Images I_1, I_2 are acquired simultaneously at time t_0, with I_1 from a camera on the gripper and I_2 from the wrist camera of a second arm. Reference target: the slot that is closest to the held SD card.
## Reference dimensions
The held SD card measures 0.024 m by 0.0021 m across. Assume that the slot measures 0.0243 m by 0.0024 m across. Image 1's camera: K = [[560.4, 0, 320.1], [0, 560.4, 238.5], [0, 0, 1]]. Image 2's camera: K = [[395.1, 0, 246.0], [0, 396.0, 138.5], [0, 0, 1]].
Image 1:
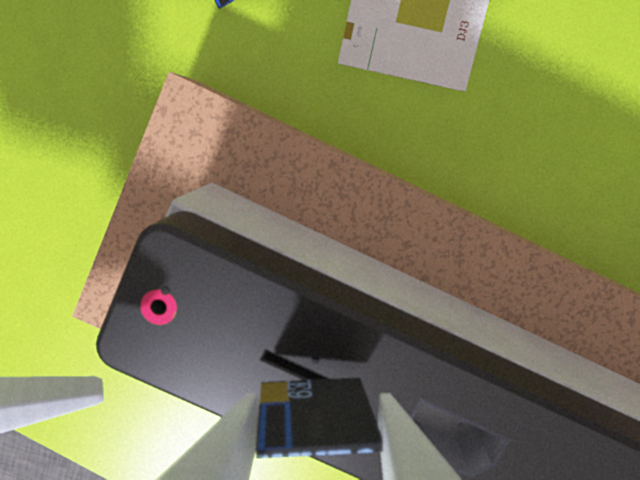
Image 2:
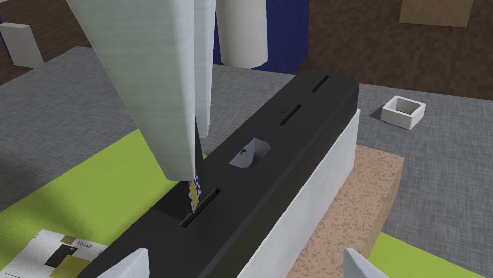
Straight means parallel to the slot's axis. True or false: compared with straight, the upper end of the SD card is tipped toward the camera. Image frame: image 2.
False
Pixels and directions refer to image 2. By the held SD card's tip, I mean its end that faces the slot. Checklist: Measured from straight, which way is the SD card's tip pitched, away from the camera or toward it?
The tip is pitched 7° toward the camera.
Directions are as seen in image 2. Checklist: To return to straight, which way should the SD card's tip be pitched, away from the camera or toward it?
The tip should be pitched 7° away from the camera.
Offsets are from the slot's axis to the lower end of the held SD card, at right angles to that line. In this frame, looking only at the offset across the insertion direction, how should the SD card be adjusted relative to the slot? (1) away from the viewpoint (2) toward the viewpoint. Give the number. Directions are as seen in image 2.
2
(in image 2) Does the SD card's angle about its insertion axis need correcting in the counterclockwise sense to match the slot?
No.
